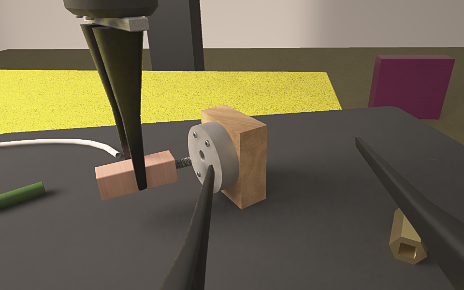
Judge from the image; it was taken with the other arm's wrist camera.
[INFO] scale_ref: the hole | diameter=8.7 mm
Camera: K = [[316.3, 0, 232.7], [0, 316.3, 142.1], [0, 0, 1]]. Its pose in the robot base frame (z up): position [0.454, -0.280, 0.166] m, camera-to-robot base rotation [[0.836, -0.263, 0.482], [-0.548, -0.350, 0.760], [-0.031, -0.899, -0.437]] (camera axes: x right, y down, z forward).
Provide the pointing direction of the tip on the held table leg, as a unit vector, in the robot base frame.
[0.99, -0.14, 0.00]

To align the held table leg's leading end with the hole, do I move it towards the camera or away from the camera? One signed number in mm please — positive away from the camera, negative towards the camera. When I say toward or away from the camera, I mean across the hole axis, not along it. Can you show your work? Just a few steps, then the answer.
Tip at (190, 161), hole at (202, 155)
Gap along the axis ≈ 9.8 mm
Pushed straight in, it lands at (201, 157)
Its miss has a component of 1.5 px away from the camera
Scale that way ≈ 0.46 px/mm
Offset = 1.5 / 0.46 = 3.3 mm
Answer: -3.3

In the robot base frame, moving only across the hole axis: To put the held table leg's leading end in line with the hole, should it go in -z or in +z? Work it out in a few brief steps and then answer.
Move down in the image ≈ -1.3 mm, along [0.00, -0.51, -0.86]
Move away from the camera ≈ -3.3 mm, along [0.00, 0.86, -0.51]
z: -1.3 × -0.86 + -3.3 × -0.51 = 2.8 mm
Answer: +z

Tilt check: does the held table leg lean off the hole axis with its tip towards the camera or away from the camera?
Towards

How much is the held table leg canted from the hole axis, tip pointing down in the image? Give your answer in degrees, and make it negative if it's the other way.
4
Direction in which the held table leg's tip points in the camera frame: [0.91, -0.21, 0.36]
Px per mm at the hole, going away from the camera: 0.5
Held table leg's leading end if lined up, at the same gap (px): (191, 159)
